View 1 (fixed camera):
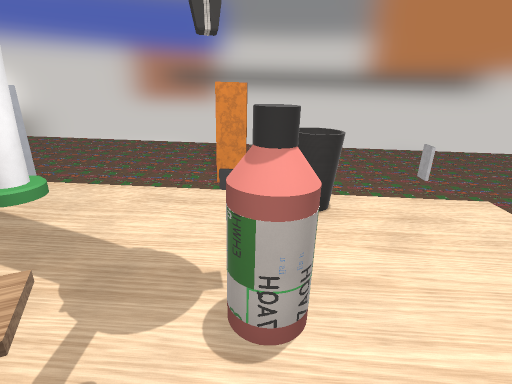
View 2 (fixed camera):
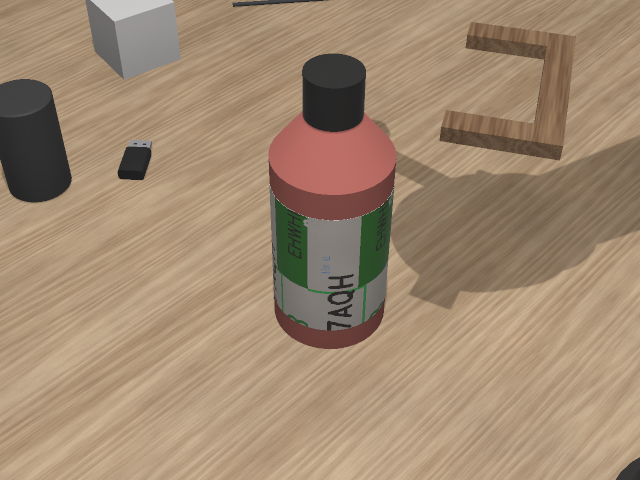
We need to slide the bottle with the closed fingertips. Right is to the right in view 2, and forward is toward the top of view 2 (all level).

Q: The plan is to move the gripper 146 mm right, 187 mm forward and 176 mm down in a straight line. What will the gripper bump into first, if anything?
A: Nothing
